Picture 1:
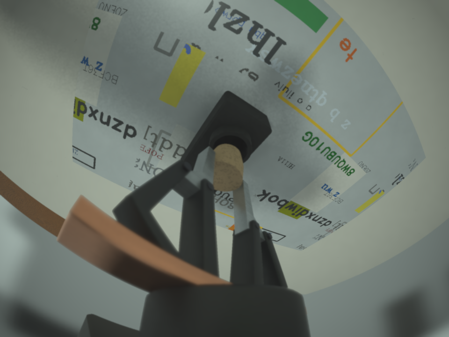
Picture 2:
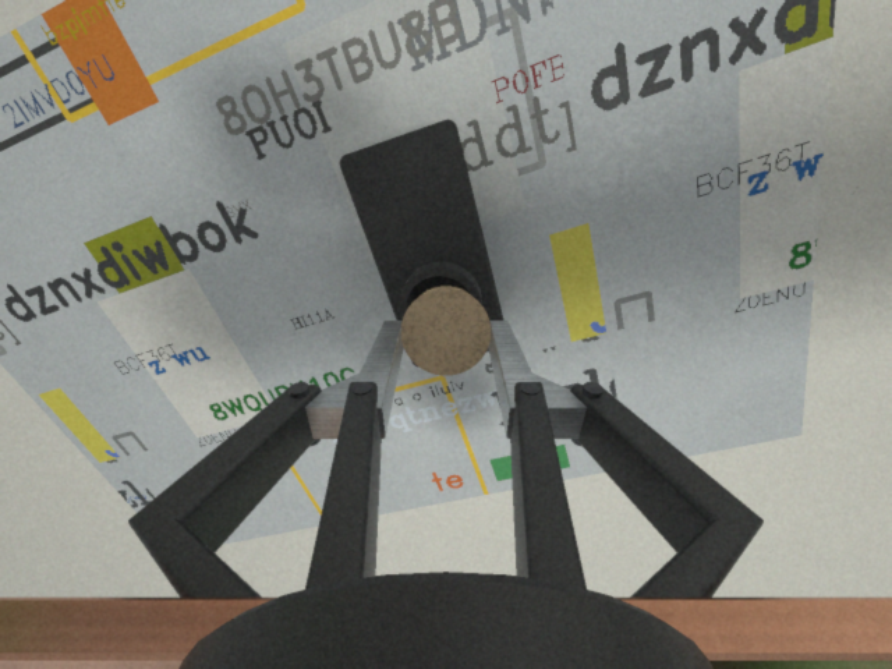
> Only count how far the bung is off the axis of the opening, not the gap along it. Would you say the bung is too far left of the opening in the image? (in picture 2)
No

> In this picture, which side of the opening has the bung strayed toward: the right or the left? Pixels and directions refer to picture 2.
It has strayed toward the right.

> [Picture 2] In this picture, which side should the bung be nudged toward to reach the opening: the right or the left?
It should be nudged toward the left.

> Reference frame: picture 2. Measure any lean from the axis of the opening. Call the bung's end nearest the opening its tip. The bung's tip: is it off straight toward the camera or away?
Away, by 9°.

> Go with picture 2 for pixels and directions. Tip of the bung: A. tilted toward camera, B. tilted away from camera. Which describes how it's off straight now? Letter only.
B

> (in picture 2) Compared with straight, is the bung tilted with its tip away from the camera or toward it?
It's tilted with its tip away from the camera.
